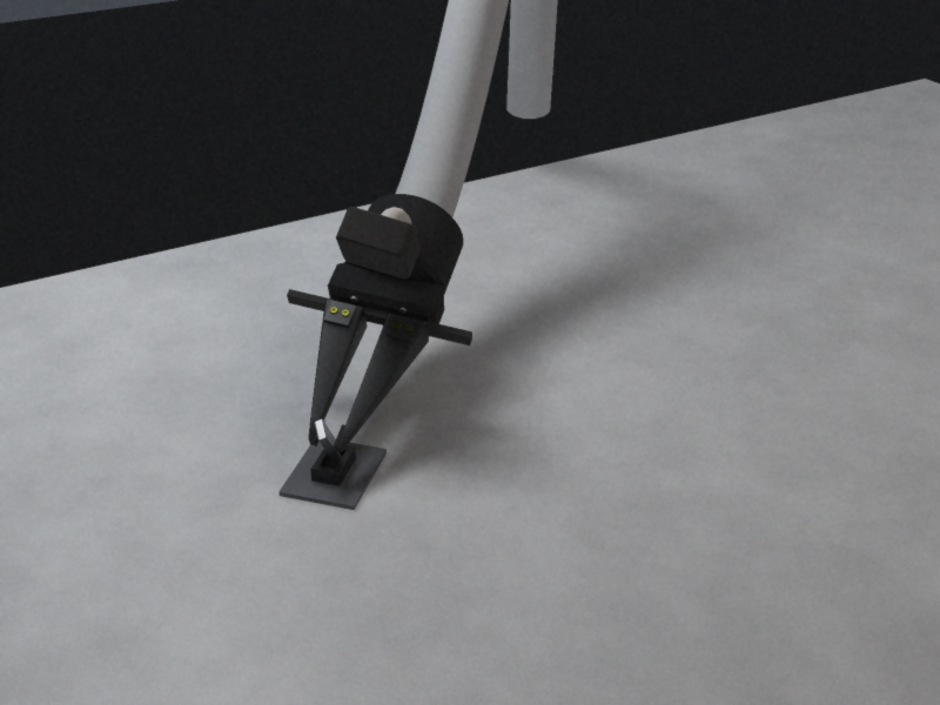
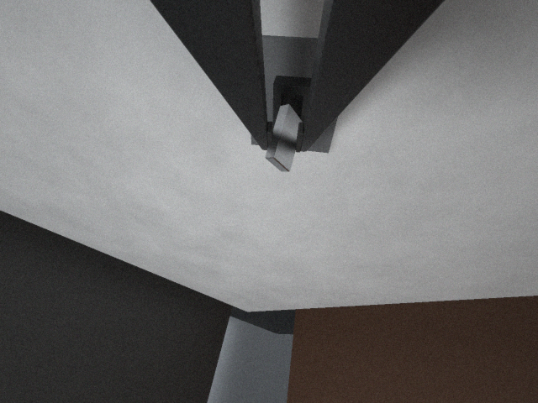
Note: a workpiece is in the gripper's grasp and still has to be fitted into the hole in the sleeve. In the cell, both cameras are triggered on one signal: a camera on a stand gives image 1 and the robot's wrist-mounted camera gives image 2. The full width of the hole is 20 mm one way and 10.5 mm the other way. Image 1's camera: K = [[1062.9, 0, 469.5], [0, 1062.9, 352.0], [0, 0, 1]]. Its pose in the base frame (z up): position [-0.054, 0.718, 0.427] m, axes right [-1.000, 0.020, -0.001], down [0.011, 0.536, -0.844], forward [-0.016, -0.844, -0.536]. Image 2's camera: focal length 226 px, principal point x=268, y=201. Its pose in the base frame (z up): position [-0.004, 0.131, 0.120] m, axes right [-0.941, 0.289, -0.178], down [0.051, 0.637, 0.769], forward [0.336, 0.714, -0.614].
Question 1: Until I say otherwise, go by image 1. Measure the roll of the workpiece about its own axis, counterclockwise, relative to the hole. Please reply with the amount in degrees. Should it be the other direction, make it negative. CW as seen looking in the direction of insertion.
29
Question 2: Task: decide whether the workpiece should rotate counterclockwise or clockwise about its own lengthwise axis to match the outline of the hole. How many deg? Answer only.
29 degrees clockwise
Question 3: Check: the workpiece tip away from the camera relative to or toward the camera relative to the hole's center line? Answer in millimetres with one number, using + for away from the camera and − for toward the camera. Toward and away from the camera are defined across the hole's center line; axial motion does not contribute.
2
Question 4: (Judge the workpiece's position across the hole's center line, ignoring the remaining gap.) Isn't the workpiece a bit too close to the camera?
No
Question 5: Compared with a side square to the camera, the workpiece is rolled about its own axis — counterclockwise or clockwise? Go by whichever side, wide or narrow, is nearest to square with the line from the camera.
Clockwise
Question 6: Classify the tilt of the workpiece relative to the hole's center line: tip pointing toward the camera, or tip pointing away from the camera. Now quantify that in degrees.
21 degrees away
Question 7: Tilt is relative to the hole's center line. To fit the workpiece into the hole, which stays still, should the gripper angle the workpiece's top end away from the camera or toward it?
Angle the top end 21 degrees away from the camera.
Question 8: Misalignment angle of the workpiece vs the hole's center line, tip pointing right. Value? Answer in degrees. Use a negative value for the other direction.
16
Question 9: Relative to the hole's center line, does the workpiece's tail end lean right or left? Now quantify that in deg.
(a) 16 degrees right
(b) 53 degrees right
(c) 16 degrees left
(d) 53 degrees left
c
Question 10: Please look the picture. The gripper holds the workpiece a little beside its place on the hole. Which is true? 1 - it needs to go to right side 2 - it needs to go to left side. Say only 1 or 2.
2
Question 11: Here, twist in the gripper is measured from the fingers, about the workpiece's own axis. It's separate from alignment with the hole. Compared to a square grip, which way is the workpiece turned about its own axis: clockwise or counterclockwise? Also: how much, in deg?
32 degrees counterclockwise
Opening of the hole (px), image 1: x=333, y=457
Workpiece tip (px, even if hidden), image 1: x=335, y=451
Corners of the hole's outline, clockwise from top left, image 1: x=331, y=446, x=346, y=449, x=334, y=468, x=319, y=465
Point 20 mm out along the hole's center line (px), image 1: x=330, y=431
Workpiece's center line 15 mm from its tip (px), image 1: x=327, y=440
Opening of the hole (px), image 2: x=290, y=114
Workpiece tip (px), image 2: x=292, y=113
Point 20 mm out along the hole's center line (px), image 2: x=285, y=137
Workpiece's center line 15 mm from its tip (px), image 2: x=284, y=140
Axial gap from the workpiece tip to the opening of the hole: 3 mm
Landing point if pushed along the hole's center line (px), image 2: x=293, y=110
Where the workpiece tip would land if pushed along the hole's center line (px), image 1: x=335, y=455
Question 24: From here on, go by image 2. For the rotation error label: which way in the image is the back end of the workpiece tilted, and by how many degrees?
Left, 3°
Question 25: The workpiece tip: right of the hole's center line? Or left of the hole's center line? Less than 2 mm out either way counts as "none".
none
